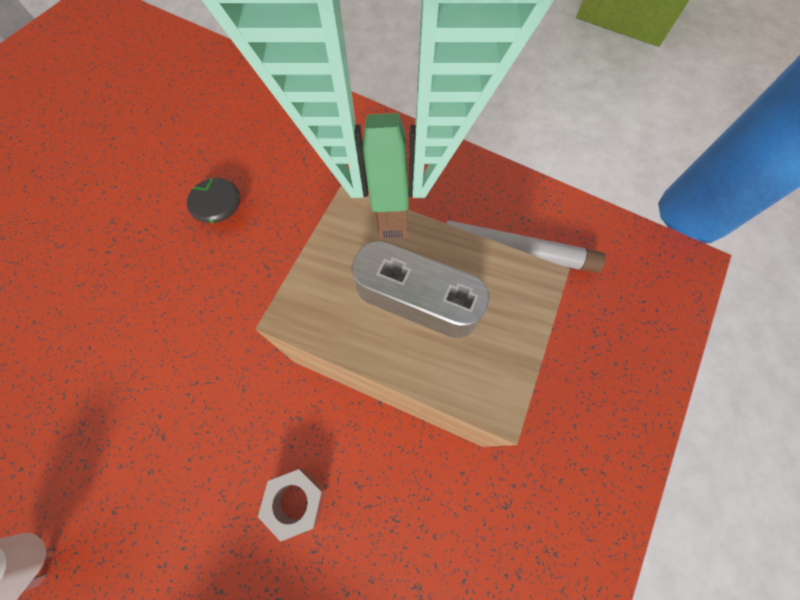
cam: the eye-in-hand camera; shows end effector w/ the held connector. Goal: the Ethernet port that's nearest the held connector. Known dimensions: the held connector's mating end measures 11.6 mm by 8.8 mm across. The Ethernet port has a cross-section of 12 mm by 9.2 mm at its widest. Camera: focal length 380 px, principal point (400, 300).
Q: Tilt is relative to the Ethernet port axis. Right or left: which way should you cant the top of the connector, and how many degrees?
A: Right, 3 degrees
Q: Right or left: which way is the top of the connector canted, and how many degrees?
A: Left, 3 degrees
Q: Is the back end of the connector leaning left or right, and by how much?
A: Left, 3°
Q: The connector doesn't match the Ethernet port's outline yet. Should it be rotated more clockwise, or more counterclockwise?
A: It should be rotated more clockwise.
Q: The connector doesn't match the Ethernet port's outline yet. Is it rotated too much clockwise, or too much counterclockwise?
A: It's rotated too much counterclockwise.
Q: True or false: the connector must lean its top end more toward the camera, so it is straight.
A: True
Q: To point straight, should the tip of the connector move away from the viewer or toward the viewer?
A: away
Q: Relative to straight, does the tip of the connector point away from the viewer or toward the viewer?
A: toward
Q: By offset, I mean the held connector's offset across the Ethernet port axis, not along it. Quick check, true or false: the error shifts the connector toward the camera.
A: False
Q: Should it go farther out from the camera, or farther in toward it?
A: Farther in toward the camera, 3.4 mm.
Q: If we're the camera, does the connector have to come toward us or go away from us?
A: toward us
